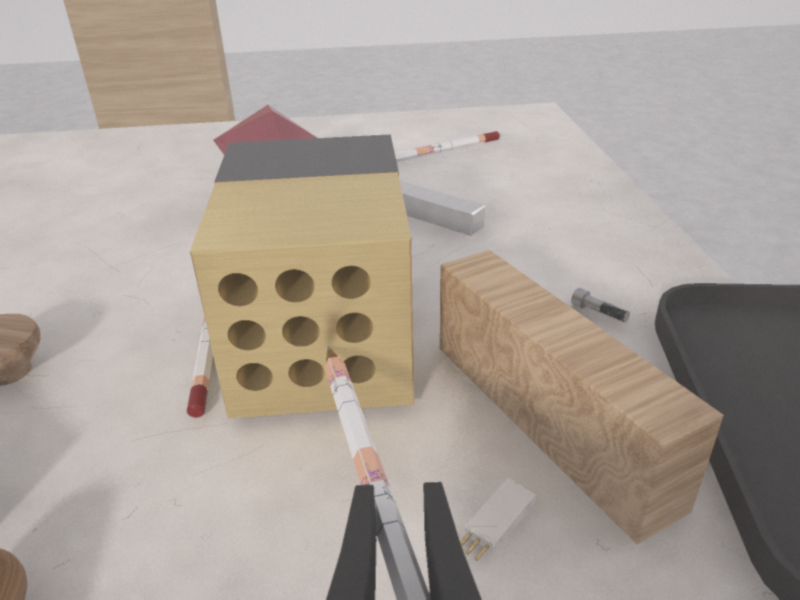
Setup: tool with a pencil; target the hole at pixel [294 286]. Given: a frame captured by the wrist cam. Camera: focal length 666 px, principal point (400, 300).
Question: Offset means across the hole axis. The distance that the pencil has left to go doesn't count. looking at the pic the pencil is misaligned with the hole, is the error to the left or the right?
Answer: to the right
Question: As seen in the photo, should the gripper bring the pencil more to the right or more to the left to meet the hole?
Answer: It should bring it more to the left.
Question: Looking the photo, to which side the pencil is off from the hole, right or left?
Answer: Right
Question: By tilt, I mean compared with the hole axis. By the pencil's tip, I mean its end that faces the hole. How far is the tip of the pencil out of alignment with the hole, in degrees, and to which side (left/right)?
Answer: 9 degrees, left
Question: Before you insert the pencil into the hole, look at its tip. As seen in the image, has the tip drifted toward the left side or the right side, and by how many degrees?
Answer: The left side, 9 degrees
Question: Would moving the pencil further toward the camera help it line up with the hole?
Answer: Yes
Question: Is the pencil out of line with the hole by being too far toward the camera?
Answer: No
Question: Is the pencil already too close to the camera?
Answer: No
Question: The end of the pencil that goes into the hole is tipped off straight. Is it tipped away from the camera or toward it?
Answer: away
